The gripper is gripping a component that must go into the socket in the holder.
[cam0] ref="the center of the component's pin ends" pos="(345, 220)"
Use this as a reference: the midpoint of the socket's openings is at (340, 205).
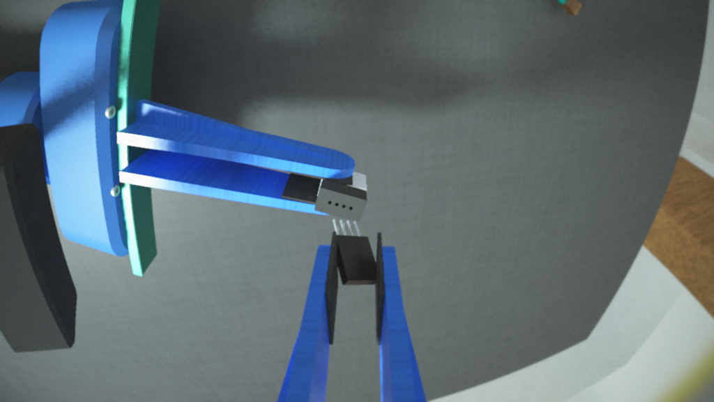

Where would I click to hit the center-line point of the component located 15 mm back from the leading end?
(356, 261)
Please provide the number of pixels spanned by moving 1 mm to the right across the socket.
2.9
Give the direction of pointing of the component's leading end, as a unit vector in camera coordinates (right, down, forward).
[-0.24, -0.78, 0.57]
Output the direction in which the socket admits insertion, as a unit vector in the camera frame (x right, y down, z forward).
[0.00, -0.48, 0.88]
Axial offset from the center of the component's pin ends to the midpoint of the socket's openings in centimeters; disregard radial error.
0.91 cm
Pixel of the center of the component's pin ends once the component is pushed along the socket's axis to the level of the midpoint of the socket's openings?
(345, 207)
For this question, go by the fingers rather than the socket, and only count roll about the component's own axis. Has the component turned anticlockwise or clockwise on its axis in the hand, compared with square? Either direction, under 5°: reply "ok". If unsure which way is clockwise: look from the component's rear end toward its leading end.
Clockwise
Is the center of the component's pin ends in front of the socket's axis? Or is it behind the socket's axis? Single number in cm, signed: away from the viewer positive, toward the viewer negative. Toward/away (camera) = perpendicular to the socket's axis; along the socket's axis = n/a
0.05
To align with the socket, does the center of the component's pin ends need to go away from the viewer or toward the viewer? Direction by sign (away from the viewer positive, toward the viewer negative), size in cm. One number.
-0.05
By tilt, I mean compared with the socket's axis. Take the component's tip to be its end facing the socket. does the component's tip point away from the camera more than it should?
no
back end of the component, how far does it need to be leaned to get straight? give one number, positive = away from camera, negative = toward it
-24°
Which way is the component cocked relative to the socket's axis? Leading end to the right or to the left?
Left
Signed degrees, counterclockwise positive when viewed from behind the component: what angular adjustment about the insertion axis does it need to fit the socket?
+7
